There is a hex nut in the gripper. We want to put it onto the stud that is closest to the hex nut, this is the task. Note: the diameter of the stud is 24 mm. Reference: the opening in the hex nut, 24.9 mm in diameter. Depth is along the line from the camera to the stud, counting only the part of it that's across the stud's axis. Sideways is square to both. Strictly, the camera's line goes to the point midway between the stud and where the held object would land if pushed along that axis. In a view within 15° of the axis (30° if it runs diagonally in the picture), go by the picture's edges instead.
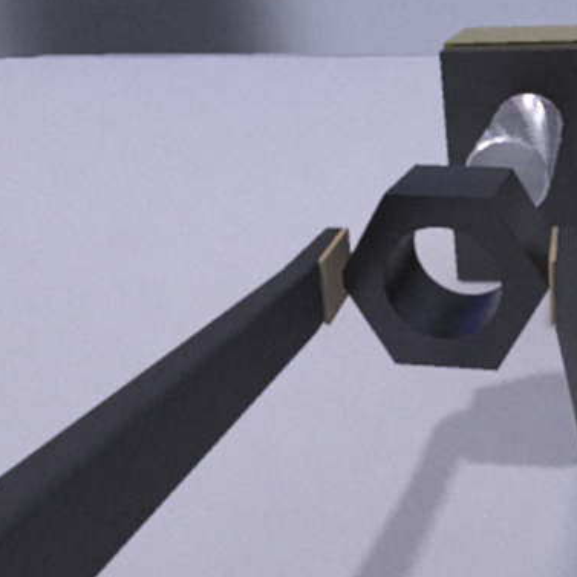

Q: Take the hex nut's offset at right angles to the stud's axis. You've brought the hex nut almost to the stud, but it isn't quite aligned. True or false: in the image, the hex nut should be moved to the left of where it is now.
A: False

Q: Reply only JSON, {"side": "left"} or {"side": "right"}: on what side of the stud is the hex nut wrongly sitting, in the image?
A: {"side": "left"}

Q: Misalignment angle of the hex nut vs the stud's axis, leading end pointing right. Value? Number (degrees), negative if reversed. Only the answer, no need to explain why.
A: 4

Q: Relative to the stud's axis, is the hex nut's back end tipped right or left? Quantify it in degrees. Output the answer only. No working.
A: Left, 4 deg

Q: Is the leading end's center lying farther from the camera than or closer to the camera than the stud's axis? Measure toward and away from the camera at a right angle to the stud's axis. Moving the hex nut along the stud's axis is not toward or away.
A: Farther

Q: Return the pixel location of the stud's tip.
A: (505, 179)

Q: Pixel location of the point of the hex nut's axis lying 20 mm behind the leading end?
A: (442, 283)

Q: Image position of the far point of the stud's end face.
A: (490, 212)

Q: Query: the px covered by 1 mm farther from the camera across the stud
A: 3.5

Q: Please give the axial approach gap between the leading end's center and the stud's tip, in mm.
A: 34.4 mm

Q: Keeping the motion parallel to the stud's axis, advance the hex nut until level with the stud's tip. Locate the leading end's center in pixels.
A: (491, 193)

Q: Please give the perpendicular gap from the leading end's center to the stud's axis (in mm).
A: 6.0 mm
